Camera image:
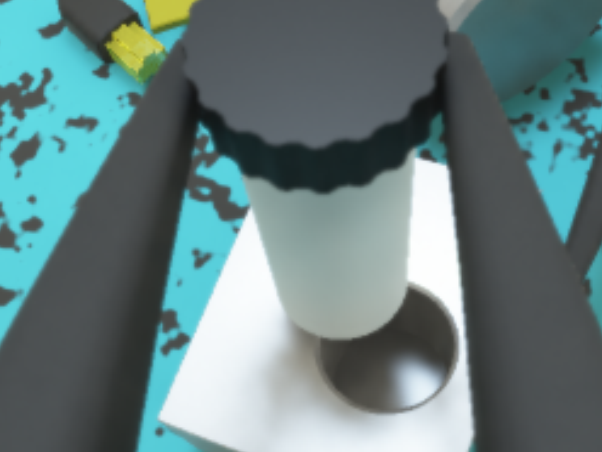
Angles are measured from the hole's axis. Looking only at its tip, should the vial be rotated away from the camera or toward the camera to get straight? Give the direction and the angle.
Away from the camera, 1.9°
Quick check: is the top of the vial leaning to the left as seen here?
No.
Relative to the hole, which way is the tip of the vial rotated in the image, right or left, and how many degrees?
Left, 2.0 degrees
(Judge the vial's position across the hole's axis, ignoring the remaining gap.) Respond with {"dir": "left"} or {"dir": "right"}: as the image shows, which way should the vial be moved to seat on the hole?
{"dir": "right"}
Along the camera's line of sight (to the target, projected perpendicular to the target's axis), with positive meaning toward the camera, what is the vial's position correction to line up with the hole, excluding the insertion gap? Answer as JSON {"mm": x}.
{"mm": 13.7}
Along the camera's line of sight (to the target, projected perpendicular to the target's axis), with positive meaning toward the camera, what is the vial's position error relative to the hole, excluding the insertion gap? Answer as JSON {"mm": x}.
{"mm": -13.7}
